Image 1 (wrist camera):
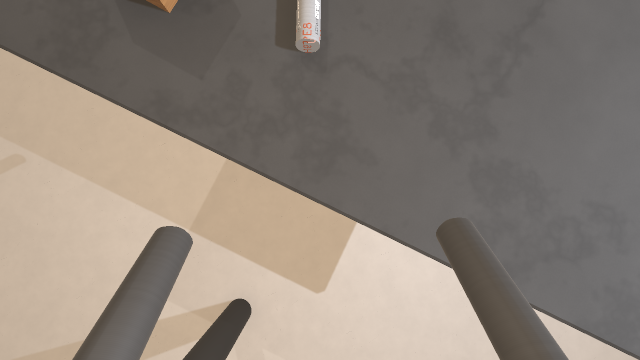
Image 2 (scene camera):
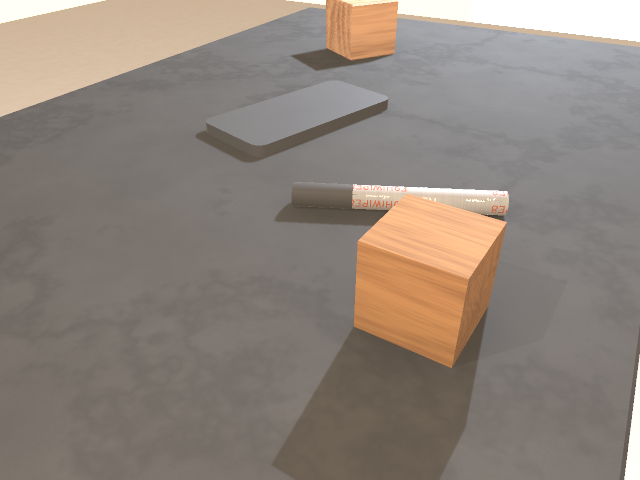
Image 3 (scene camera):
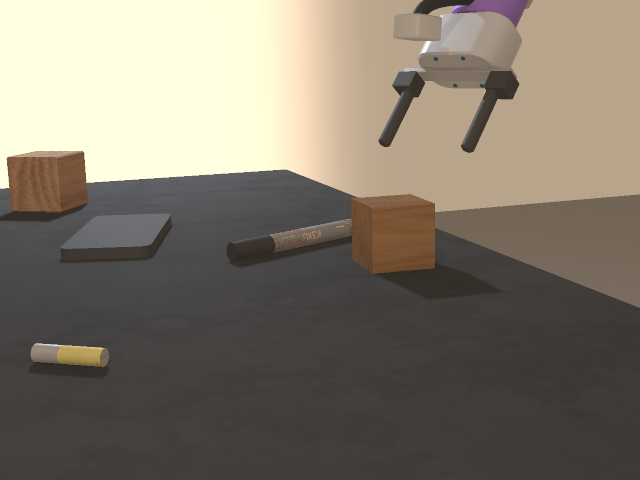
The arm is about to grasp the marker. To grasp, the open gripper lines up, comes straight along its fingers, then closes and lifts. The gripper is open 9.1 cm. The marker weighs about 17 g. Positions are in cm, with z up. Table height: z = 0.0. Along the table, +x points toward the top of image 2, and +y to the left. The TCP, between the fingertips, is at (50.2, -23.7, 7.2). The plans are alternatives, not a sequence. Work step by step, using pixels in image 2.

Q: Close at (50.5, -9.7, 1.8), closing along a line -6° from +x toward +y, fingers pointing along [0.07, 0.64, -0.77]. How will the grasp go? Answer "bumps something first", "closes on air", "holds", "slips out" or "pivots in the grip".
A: Open fingertips: (475, 227) and (459, 159)
Their height above the table: 1.8 cm
Way in: clear.
The fingers overlap it by 0.4 cm from their tips.
They meet a corner or a slope.
That's too steep for friction to hold.
Answer: slips out

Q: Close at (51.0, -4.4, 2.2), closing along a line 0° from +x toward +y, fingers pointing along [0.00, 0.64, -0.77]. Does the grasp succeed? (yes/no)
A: Open fingertips: (392, 216) and (379, 150)
Their height above the table: 2.2 cm
Way in: clear.
Between the pads: nothing. They close 0.3 cm short of it.
Answer: no
